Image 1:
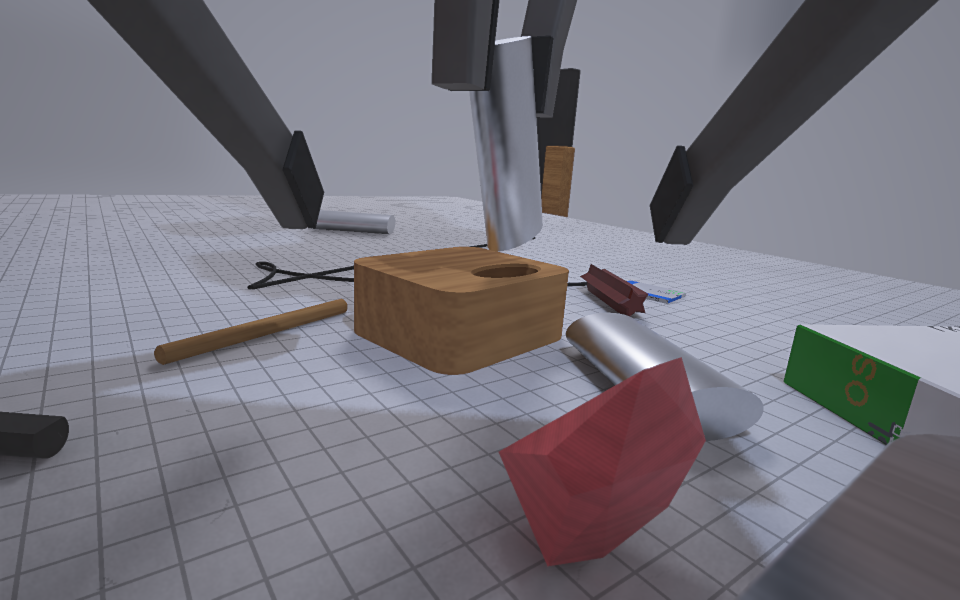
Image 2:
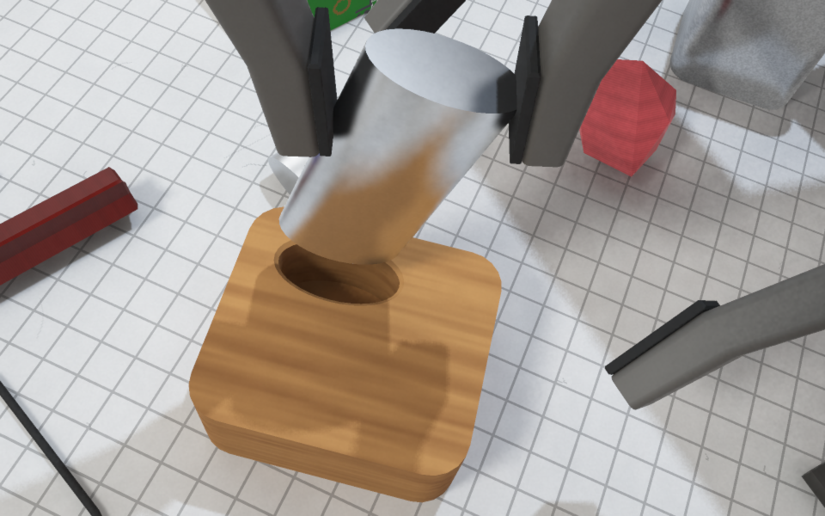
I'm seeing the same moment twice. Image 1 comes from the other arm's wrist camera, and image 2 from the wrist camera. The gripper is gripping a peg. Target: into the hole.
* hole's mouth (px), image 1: [507, 270]
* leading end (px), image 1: [515, 234]
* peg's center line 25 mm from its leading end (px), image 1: [509, 161]
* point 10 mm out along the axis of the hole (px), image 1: [509, 242]
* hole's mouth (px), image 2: [339, 270]
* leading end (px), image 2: [341, 233]
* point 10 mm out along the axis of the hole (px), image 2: [339, 249]
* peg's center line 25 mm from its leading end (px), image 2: [378, 177]
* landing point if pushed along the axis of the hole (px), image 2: [341, 261]
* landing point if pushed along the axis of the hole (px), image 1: [512, 271]
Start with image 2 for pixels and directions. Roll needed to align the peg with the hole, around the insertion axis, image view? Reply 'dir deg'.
cw 11
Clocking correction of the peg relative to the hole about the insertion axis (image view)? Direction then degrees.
CW 11 deg
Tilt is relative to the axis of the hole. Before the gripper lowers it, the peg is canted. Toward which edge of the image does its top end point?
Right
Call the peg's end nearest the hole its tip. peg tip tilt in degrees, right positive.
-17
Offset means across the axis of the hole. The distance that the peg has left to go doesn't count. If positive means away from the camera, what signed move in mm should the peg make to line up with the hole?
-2.5 mm
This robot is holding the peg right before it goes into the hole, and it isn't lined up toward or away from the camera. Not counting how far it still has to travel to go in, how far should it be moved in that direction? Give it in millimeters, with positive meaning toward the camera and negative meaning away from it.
+2.5 mm
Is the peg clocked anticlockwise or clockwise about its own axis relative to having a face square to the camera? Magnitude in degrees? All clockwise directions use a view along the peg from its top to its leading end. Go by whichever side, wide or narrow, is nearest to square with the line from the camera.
anticlockwise, 24°
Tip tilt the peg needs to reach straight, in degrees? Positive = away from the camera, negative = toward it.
-3°
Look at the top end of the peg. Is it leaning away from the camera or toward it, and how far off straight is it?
Toward the camera, 3 degrees
